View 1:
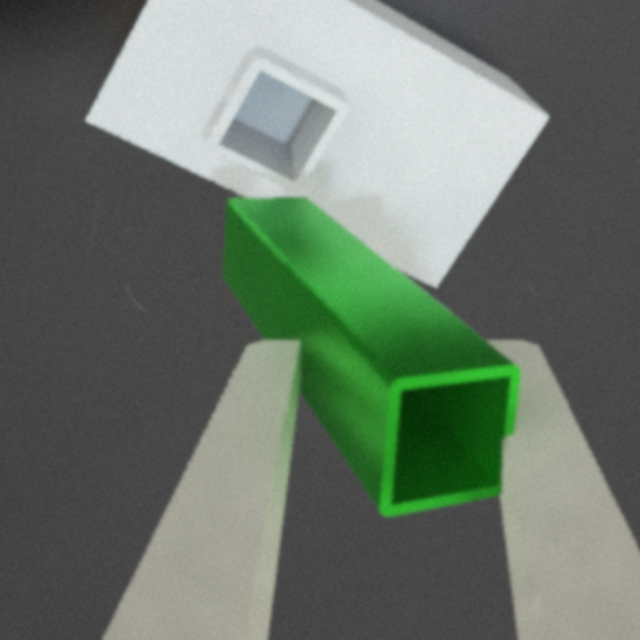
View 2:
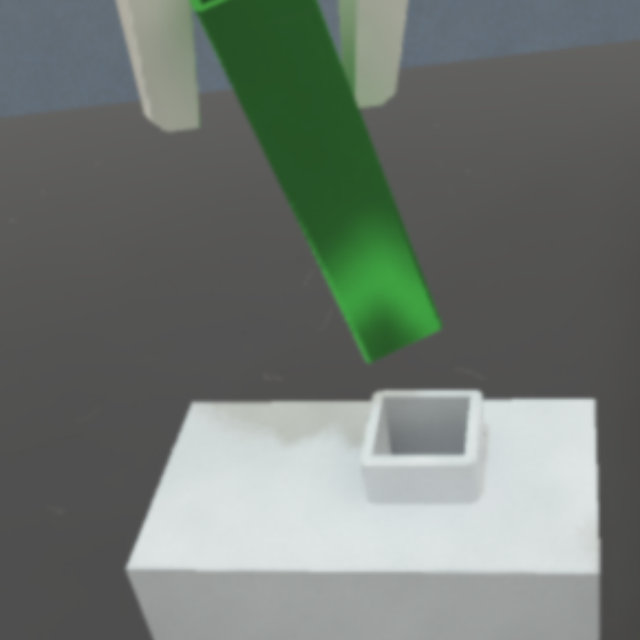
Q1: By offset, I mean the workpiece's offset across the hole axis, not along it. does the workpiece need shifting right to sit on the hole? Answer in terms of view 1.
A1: yes

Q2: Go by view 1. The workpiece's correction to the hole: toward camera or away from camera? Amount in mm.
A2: Toward camera, 16.5 mm.

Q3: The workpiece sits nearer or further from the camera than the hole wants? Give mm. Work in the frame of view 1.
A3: Further, 16.5 mm.

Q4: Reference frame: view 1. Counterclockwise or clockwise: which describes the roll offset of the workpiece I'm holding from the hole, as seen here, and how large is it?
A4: Counterclockwise, 24°.

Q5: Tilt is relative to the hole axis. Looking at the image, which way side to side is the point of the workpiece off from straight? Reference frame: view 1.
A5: Left

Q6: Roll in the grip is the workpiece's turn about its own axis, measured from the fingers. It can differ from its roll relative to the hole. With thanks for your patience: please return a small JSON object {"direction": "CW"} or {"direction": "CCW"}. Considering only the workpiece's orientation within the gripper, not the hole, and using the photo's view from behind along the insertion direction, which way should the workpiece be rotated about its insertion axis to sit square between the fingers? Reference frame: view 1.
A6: {"direction": "CCW"}

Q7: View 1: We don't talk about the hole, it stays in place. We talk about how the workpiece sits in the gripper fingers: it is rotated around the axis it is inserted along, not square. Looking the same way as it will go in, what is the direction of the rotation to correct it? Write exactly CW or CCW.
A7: CCW

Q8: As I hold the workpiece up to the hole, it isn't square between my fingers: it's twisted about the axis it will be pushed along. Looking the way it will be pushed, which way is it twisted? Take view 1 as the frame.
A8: Clockwise

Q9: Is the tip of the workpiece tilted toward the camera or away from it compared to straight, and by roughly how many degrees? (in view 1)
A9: Away from the camera, 7°

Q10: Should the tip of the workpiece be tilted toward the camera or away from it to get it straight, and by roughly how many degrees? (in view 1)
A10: Toward the camera, 7°

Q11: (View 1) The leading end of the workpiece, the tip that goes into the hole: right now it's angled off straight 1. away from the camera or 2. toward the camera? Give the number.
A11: 1
